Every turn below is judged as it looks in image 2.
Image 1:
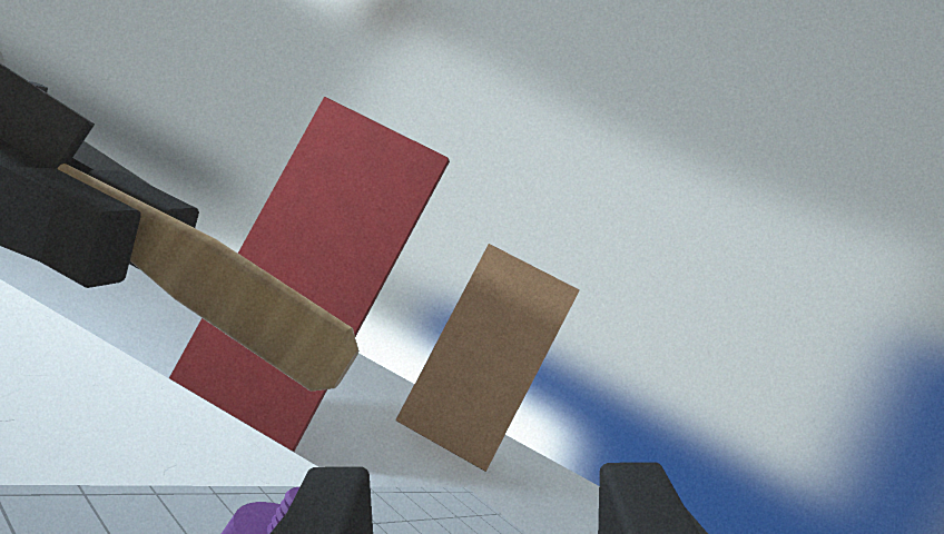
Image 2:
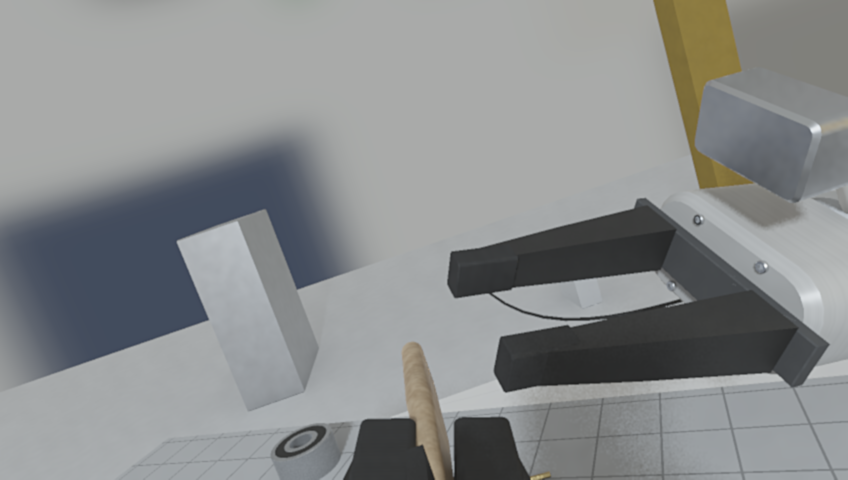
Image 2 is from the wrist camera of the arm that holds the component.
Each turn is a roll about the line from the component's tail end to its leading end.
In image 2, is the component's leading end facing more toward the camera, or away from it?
Away
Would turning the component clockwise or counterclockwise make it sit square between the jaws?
Clockwise
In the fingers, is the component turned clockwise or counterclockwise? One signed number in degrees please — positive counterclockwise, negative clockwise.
18
